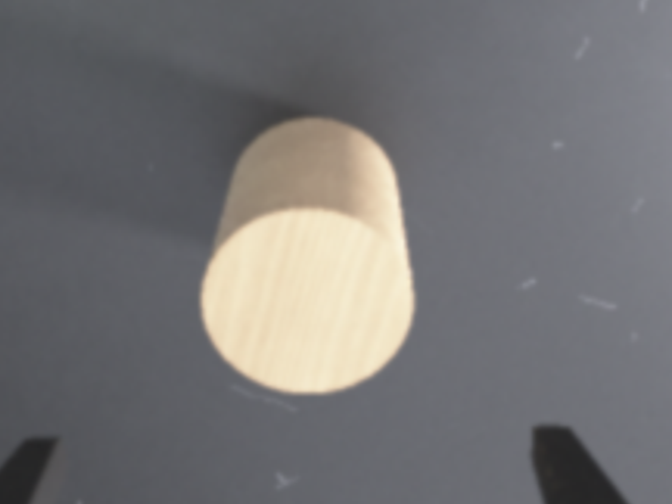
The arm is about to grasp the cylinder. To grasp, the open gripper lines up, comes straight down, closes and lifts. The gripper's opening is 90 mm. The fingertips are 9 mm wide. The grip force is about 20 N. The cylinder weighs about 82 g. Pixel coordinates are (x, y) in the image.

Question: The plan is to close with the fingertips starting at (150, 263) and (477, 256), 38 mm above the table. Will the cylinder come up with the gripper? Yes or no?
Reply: Yes
